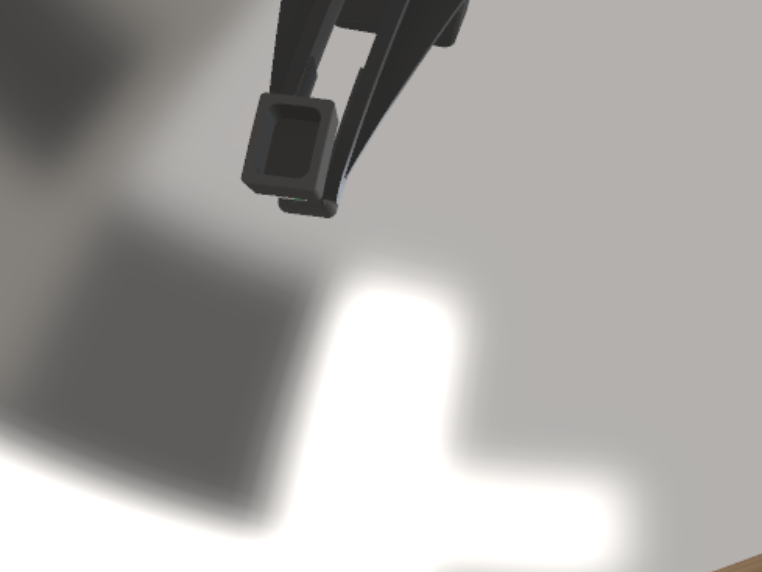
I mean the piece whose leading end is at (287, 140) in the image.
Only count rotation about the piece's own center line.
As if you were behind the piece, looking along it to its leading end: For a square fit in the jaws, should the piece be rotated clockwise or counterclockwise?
counterclockwise
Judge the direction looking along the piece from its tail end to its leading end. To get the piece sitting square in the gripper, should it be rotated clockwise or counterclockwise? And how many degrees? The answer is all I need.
counterclockwise, 5°
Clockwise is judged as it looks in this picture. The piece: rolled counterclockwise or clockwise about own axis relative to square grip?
counterclockwise
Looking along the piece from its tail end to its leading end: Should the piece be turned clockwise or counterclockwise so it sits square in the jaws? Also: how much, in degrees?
counterclockwise, 5°
